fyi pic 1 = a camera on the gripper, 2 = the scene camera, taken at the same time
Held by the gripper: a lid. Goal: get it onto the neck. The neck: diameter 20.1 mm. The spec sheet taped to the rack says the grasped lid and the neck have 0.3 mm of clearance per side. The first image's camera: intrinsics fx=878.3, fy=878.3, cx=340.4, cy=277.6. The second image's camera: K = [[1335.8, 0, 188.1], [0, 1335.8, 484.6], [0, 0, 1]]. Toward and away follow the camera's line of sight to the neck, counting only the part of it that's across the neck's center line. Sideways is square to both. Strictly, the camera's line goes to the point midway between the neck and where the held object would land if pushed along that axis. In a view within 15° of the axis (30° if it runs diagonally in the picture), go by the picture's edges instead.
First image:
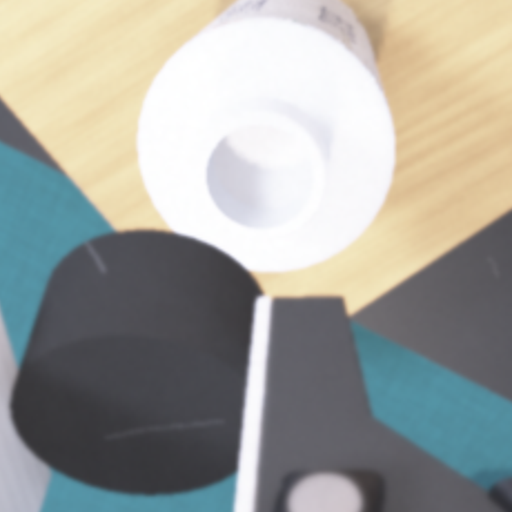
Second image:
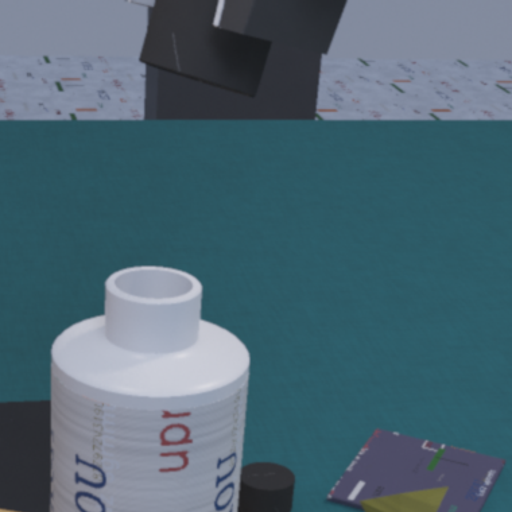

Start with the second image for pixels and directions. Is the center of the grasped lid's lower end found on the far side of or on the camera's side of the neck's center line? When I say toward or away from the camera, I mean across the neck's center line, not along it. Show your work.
The second image: leading end at (196, 79), neck at (153, 283)
The first image: leading end at (159, 313), neck at (259, 178)
Let g be the gap along the axis, d the offset away from the second image's camera, and s the offset to the right in the second image
s ≈ 6.5 mm
In the second image it looks 38.8 mm out along the axis: 0.93 g + 0.37 d = 38.8
In the first image it looks -6.2 mm across the axis (right is positive): 0.92 d - 0.4 s = -6.2
Solving: g = 43.3 mm, d = -3.9 mm
So: Camera's side
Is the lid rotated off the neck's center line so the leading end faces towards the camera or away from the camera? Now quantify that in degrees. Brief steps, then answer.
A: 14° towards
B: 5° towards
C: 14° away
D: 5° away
If it were straight, the lid would be seen about 77° from end-on
It's seen about 91° from end-on
Its rear end leans 91 - 77 = 14° away from the camera, so its leading end points towards the camera
So: A
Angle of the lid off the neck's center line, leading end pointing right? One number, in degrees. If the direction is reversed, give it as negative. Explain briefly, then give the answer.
Leading end at (196, 79)
10 mm back along its center line: (212, 26)
If it were straight, that would be at (199, 25)
The difference has a component of 12.5 px right
At about 5.33 px/mm, that's 12.5 / 5.33 = 2.3 mm
Its rear end leans asin(2.3 / 10) = 13° that way, so its leading end points left
So: -13
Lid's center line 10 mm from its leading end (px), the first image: (146, 385)
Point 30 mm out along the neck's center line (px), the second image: (160, 141)
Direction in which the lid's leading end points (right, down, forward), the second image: [-0.29, 0.92, 0.26]
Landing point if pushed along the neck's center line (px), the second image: (184, 292)
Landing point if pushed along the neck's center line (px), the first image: (212, 193)
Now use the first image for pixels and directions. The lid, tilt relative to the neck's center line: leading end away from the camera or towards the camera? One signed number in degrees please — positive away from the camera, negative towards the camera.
-18
